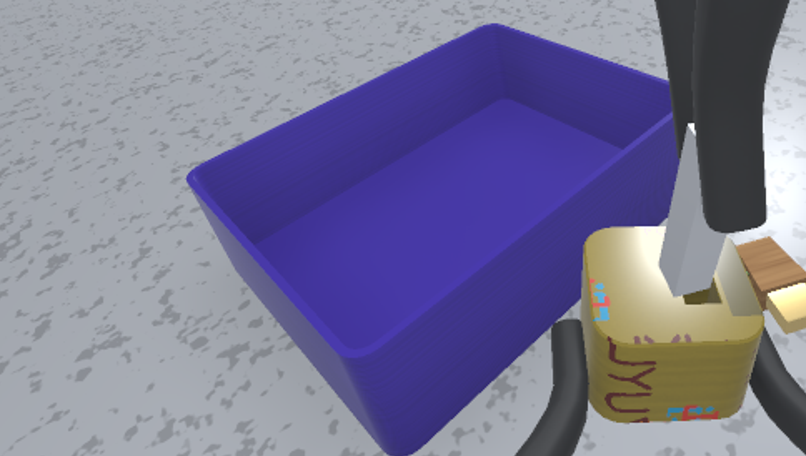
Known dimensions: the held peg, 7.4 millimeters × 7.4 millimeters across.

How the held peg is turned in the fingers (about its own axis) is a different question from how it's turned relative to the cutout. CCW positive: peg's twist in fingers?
+14°

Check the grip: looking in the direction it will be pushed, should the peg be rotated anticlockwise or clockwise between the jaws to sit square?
It should be rotated clockwise between the jaws.

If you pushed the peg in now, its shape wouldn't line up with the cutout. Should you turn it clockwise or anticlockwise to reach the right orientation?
Turn it clockwise.

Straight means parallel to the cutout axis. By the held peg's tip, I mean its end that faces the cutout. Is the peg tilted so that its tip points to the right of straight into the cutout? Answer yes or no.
no

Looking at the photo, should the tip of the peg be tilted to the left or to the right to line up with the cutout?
To the right.

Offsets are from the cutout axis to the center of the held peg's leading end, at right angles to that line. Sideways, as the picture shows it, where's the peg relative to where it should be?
Too far left

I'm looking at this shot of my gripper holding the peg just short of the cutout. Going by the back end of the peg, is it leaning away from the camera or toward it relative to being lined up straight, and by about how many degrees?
Toward the camera, 10°

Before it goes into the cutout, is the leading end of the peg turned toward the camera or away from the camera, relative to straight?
away

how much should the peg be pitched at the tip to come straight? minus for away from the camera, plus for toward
+10°

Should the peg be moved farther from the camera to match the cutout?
Yes

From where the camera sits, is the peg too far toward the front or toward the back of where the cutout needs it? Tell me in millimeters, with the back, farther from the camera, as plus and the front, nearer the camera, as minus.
-10.0 mm
